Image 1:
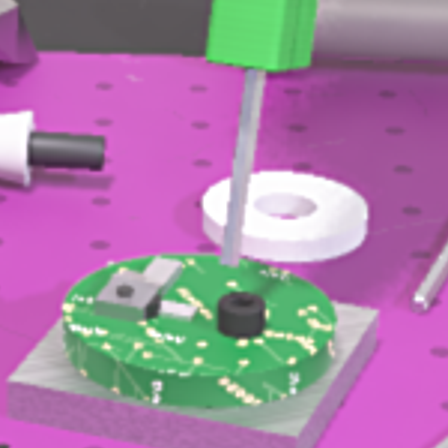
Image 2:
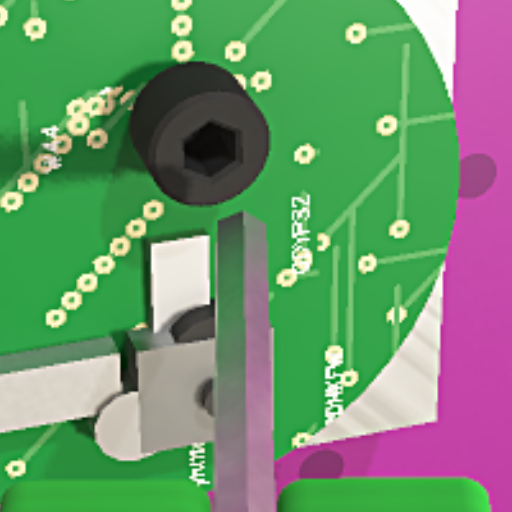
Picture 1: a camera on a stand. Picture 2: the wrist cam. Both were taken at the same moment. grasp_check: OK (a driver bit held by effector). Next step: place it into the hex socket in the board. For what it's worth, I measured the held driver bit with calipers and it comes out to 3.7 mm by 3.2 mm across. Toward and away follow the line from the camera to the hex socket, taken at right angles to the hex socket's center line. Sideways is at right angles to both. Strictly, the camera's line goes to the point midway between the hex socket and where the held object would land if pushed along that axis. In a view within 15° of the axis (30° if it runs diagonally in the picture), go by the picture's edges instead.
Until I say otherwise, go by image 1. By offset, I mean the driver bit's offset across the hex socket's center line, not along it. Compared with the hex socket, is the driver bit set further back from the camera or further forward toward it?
Further back
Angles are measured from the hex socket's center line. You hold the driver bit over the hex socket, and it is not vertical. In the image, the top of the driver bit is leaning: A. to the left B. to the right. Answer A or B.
B
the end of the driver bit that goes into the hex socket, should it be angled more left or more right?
right
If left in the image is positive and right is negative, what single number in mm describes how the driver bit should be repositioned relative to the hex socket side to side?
-2.7 mm
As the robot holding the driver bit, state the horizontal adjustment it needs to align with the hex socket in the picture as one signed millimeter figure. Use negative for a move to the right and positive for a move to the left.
-2.7 mm
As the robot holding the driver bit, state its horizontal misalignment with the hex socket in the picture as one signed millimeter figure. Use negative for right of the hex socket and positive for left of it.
+2.7 mm
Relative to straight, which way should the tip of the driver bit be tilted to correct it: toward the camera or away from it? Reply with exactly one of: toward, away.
away
